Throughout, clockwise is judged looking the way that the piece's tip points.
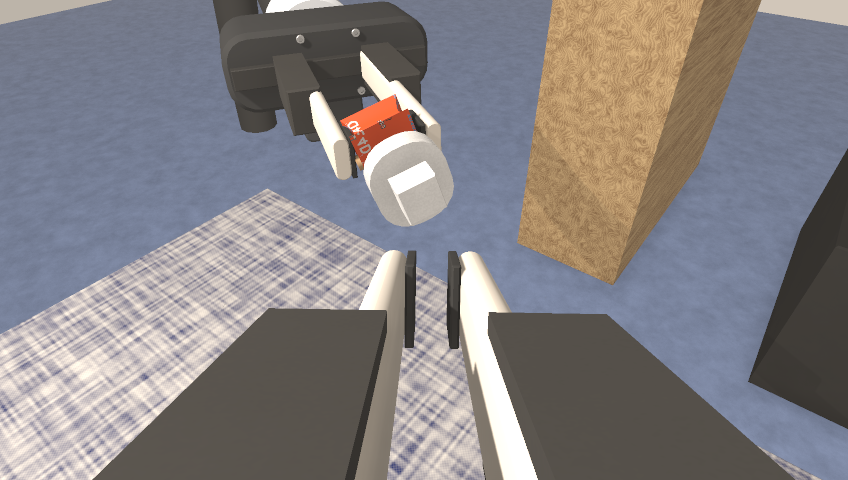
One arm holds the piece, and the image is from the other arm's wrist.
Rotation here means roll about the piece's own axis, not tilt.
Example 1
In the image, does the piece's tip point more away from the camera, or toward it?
toward

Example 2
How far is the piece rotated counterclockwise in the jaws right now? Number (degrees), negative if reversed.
-17.8
